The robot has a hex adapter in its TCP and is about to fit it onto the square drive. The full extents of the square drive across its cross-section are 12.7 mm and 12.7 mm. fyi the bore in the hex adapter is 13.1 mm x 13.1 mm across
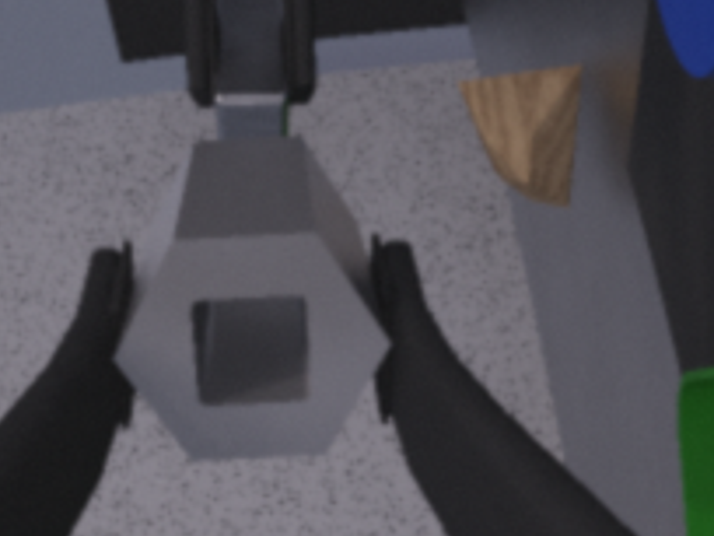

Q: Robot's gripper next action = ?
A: Tilt the hex adapter's rear end 20.7 degrees away from the camera, pivoting on its leading end. Shift the hex adapter 4.3 mm away from the camera. Then push it straight on.
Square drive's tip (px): (252, 129)
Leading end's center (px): (252, 226)
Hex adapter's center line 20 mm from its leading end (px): (252, 269)
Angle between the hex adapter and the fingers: 8.0 degrees
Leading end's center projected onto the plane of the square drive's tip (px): (251, 108)
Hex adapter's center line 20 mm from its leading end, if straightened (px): (253, 314)
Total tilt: 20.8 degrees
